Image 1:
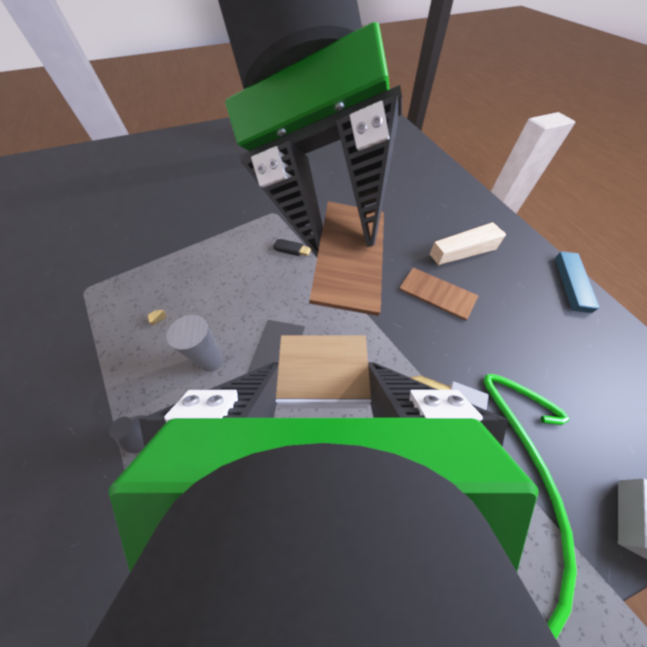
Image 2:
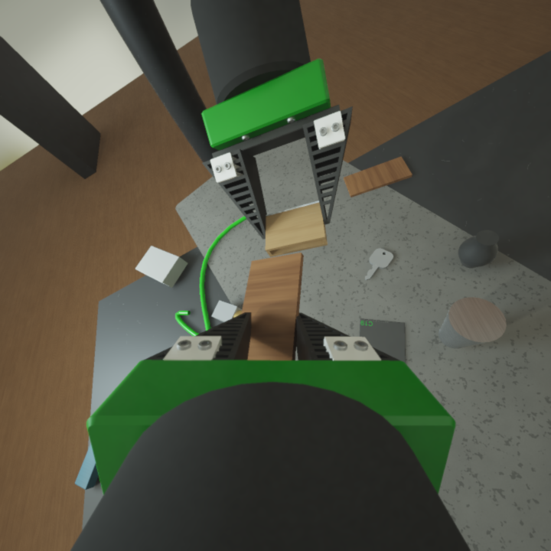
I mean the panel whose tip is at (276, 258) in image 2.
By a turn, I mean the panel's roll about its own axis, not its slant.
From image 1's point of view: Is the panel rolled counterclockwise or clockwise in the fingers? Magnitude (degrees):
29° clockwise
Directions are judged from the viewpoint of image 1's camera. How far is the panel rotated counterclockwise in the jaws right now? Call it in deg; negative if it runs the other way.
-29
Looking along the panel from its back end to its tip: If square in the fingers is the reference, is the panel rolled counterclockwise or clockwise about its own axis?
Counterclockwise
